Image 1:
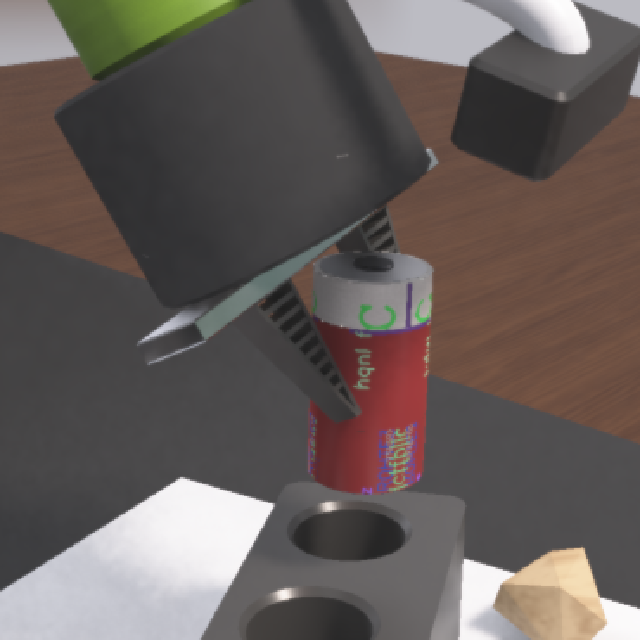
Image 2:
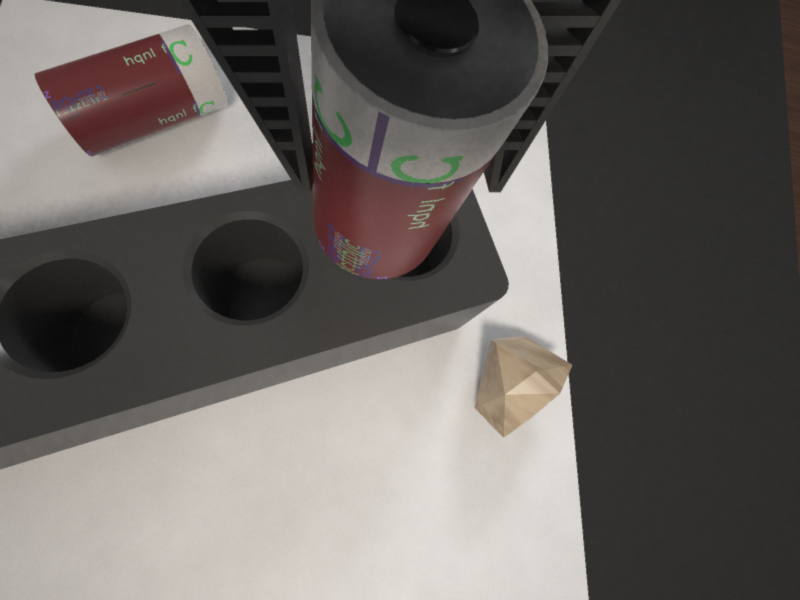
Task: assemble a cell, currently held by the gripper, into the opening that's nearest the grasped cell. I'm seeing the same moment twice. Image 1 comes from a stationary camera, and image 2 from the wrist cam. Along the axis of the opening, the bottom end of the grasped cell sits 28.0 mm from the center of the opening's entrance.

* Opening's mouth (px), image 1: (349, 529)
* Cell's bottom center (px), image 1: (365, 470)
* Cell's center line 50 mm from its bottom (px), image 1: (371, 304)
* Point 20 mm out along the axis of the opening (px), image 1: (351, 469)
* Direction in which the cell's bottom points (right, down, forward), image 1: [-0.06, 0.96, 0.26]
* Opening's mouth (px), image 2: (405, 227)
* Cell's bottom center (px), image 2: (376, 220)
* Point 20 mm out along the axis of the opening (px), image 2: (416, 199)
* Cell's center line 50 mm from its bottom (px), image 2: (417, 83)
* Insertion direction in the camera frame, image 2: [-0.15, 0.26, 0.95]
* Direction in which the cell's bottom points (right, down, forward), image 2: [-0.18, 0.26, 0.95]
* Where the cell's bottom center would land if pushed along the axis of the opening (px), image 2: (367, 257)
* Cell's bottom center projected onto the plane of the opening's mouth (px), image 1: (363, 557)
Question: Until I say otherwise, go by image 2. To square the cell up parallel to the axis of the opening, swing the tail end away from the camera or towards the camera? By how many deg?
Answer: Towards, 1°
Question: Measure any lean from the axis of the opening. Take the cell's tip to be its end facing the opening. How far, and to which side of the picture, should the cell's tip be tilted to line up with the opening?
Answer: 2° to the right
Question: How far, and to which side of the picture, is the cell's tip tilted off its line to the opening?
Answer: 2° to the left
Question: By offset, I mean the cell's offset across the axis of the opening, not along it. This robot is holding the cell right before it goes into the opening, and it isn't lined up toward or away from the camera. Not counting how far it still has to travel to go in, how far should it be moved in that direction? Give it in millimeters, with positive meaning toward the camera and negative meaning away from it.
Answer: -14.7 mm
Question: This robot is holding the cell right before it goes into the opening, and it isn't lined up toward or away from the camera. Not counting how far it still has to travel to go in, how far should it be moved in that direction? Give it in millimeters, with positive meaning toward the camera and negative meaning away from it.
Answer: -14.7 mm
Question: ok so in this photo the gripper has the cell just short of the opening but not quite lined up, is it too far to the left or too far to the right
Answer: too far to the left
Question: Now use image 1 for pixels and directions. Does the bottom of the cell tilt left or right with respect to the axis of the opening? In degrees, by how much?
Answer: Left, 1°
